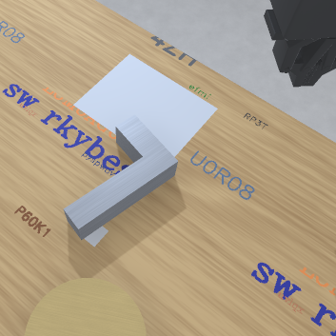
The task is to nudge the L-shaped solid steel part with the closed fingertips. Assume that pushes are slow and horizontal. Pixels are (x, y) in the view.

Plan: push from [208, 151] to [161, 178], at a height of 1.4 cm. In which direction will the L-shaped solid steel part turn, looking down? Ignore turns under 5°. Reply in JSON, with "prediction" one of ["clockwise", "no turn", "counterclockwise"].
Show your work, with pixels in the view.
In the view, it goes mostly left.
The center of mass is at [127, 177].
The push's line passes below the center of mass.
Pushing left, below the center of mass, turns it clockwise.
Answer: {"prediction": "clockwise"}
